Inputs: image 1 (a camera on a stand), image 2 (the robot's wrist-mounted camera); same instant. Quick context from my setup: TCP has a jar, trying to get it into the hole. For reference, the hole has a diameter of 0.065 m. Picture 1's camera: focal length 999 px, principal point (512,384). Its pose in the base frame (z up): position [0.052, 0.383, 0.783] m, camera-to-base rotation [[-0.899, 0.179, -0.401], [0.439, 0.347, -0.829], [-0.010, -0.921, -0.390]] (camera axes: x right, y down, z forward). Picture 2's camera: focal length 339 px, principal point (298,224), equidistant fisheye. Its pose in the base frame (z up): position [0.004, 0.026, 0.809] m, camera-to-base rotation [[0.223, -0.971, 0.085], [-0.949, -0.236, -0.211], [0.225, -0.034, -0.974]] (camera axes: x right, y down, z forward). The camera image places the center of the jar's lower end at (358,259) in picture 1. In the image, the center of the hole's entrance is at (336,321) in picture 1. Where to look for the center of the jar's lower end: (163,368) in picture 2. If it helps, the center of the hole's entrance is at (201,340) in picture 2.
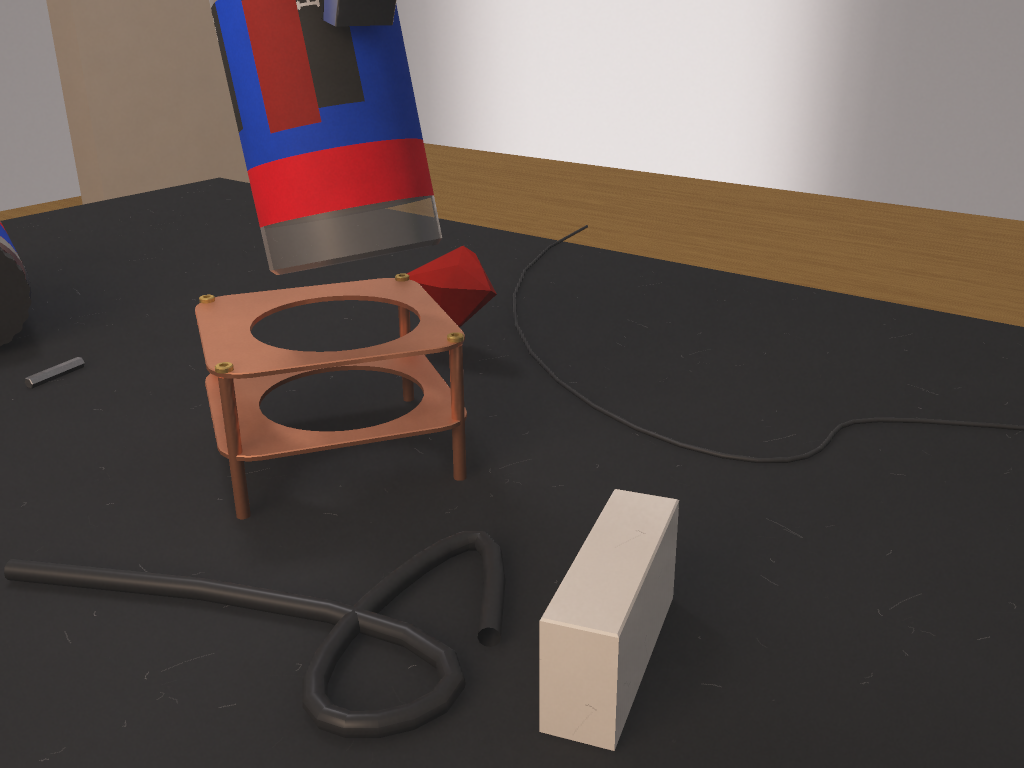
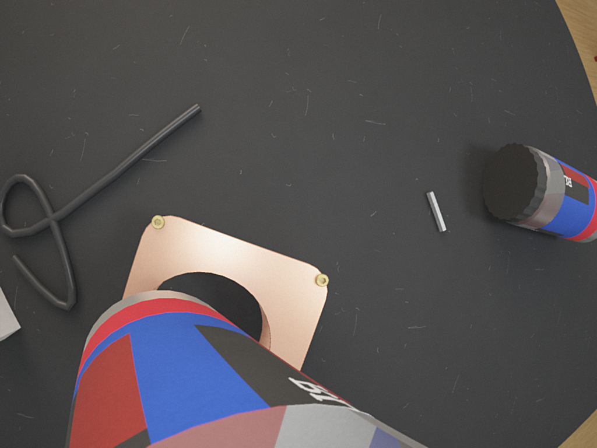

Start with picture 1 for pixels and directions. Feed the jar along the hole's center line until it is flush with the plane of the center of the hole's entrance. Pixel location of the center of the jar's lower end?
(363,329)
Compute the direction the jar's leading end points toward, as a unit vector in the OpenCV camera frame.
[0.18, 0.97, 0.16]
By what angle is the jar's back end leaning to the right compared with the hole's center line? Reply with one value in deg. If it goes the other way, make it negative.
-8
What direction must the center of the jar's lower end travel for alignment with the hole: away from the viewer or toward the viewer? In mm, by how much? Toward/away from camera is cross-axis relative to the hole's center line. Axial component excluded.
away, 11.0 mm
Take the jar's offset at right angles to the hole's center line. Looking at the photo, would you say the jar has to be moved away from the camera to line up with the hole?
Yes
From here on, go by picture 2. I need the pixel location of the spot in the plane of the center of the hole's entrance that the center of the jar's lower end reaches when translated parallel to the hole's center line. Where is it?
(171,346)
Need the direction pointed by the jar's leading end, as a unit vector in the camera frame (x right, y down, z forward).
[-0.50, 0.02, 0.87]
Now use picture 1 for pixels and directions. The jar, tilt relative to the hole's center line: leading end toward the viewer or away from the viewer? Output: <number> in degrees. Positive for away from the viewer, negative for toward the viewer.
-15
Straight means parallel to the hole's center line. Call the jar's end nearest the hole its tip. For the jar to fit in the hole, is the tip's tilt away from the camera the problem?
No
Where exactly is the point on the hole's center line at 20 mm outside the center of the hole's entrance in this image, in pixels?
(332,271)
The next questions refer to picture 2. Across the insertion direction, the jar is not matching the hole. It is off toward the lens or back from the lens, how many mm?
Back from the lens, 7.8 mm.
